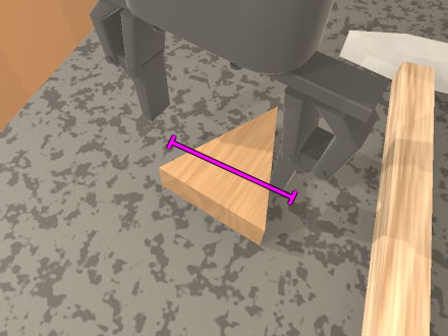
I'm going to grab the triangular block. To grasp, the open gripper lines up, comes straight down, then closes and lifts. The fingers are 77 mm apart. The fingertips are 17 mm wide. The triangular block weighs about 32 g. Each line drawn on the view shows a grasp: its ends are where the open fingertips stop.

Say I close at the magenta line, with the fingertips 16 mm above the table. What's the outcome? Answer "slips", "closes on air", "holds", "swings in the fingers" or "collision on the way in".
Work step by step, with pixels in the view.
Open fingertips: (171, 142) and (292, 197)
Way in: clear.
The fingers overlap it by 4 mm from their tips.
Width at the pads: 52 mm
Once gripped, the pads press on it about 25° from head-on.
Weight: about 32 g
Center of mass: (233, 172), 3 mm horizontally from the middle of where it's gripped
The pads can hold that.
Answer: holds
